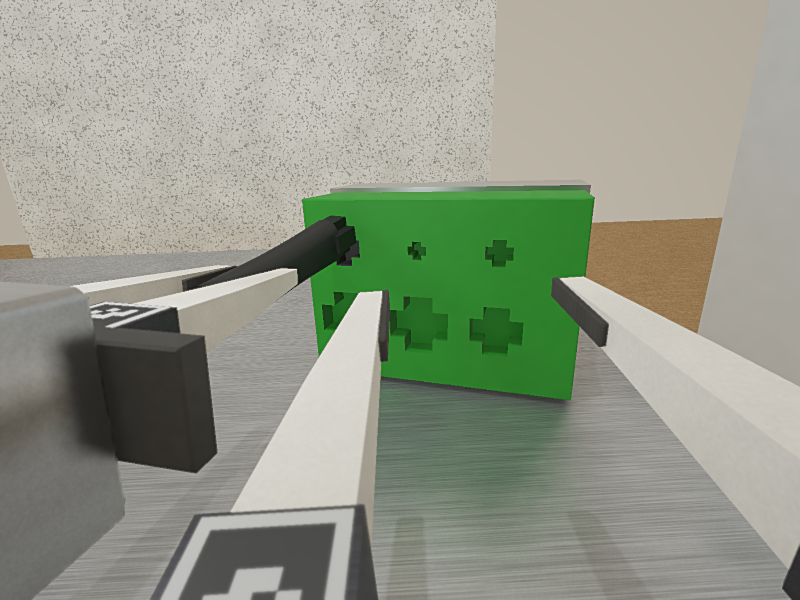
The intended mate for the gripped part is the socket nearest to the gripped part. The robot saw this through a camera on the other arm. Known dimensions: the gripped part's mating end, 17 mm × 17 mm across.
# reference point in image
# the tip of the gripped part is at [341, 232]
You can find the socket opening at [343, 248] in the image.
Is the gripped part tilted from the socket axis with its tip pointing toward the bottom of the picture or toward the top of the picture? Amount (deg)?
up, 6 deg

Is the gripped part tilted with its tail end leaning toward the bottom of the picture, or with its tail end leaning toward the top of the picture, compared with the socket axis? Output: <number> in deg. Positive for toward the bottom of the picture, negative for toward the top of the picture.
6

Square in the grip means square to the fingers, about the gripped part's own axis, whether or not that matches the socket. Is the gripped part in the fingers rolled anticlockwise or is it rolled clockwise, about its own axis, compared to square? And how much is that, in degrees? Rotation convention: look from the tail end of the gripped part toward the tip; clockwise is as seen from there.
anticlockwise, 2 deg

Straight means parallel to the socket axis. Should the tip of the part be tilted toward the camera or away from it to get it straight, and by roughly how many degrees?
Away from the camera, 12°

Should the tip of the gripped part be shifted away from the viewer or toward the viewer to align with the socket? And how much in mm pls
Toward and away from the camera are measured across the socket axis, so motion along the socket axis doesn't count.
away, 4.5 mm

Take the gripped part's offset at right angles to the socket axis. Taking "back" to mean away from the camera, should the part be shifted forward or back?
back

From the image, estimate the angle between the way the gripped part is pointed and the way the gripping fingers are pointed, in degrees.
21 deg

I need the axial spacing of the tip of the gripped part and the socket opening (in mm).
3.4 mm

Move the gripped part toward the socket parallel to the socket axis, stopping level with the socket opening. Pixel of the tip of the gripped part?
[344, 231]
